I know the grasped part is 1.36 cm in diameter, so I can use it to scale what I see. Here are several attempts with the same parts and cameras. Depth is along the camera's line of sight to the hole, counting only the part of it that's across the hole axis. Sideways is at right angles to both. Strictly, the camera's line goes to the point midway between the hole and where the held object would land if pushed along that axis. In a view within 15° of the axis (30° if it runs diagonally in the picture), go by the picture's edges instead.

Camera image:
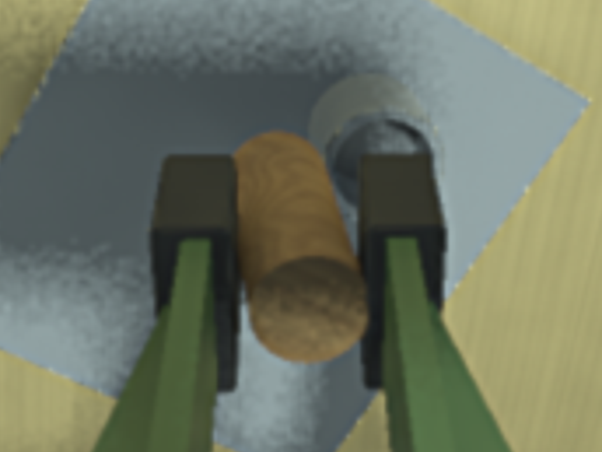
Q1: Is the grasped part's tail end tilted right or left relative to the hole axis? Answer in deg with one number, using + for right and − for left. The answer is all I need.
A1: 0

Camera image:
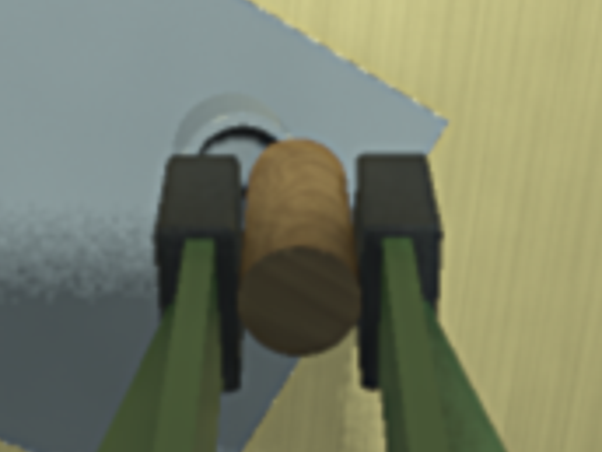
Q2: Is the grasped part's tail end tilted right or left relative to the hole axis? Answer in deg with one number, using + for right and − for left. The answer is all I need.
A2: -10

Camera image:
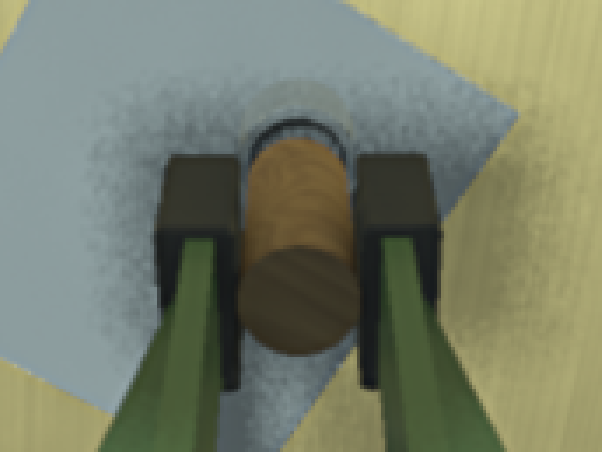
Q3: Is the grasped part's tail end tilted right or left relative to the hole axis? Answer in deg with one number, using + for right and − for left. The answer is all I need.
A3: 0

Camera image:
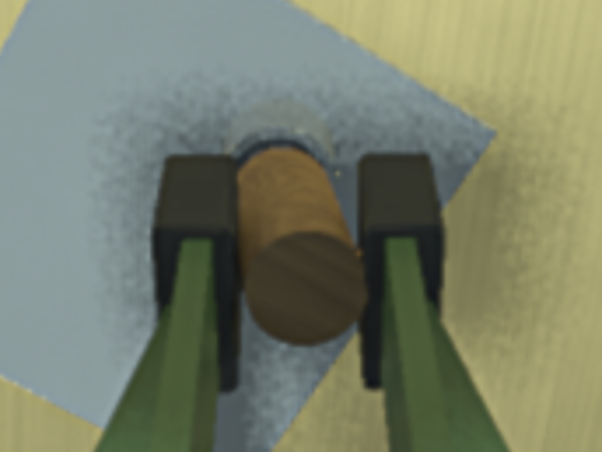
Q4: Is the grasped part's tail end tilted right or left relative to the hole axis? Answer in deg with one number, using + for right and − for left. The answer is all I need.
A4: 4

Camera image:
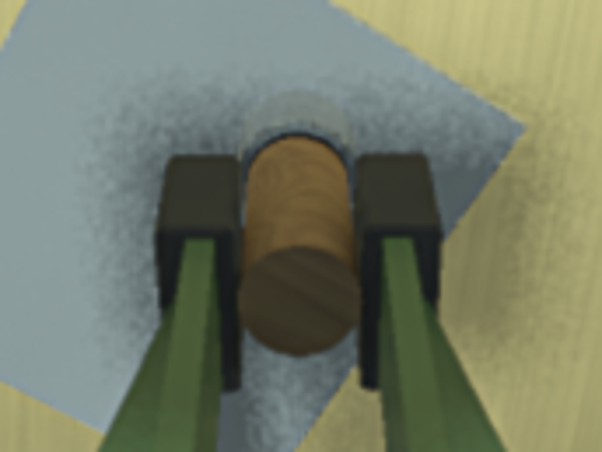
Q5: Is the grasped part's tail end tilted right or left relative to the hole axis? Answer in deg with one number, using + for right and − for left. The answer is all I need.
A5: 0

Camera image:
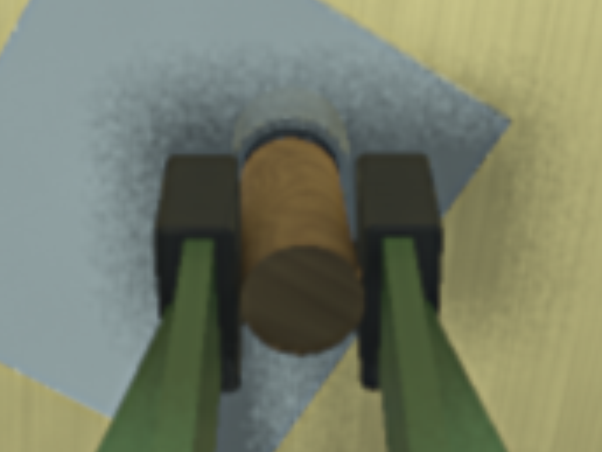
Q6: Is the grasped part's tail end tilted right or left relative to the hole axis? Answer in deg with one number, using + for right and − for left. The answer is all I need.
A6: 2

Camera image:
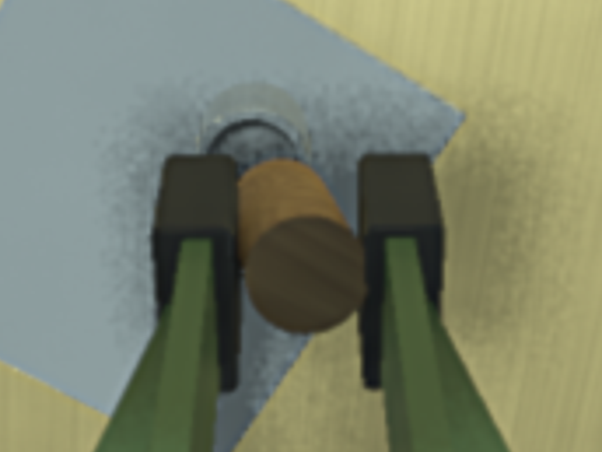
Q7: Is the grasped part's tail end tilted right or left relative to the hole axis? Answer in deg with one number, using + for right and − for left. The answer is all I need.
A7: 4

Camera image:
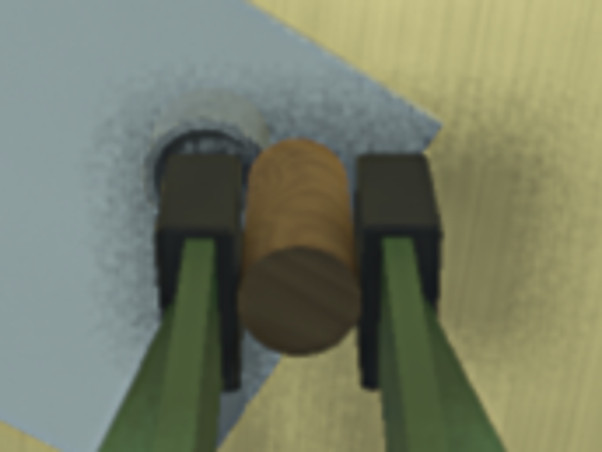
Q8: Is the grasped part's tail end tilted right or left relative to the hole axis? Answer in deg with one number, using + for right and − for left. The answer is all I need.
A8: 0
